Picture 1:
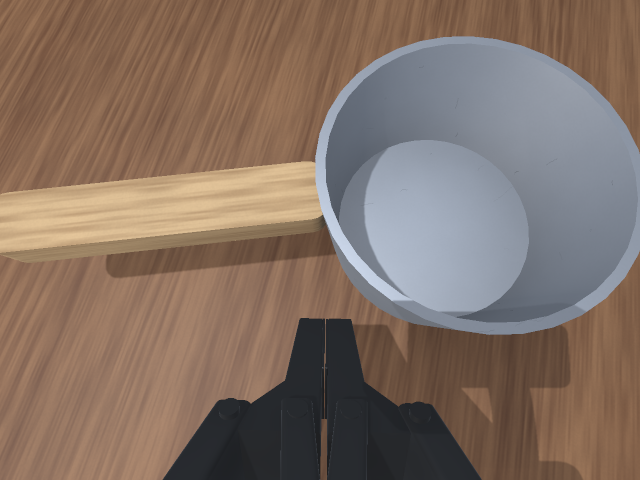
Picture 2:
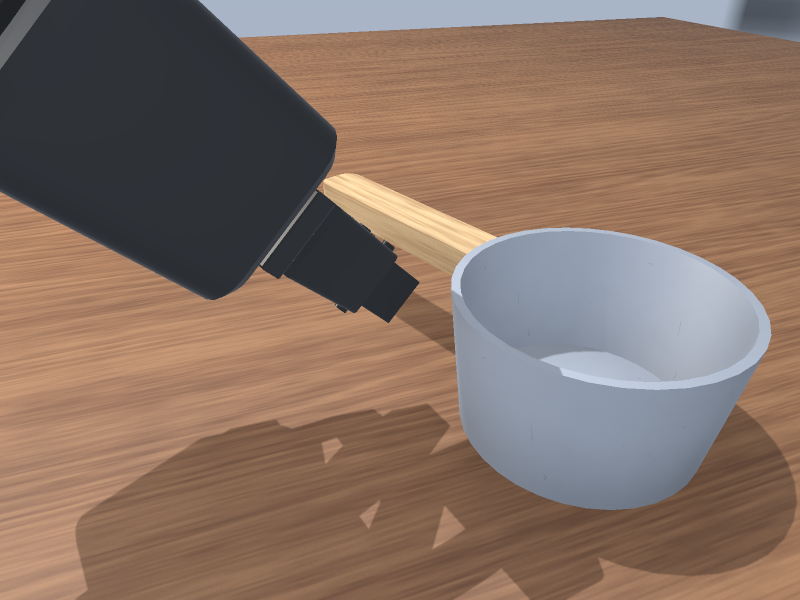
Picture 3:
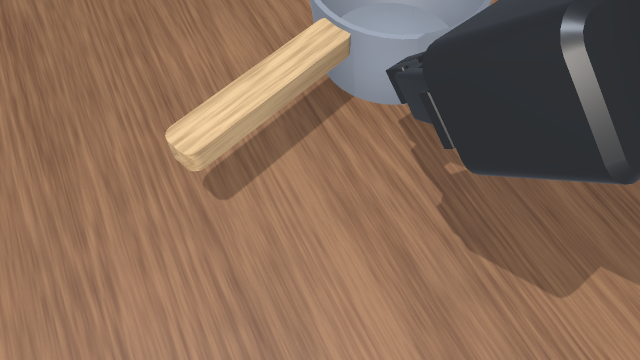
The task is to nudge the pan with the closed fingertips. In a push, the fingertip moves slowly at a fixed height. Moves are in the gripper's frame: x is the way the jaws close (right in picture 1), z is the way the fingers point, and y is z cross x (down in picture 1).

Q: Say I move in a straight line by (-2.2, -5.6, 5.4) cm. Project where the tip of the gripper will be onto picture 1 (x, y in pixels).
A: (269, 129)

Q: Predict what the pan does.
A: It slides, and turns clockwise by about 35° (seen from above).

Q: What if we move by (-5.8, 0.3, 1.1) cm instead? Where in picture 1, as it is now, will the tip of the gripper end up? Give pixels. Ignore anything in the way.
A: (159, 326)

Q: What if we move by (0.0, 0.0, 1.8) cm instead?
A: (325, 308)
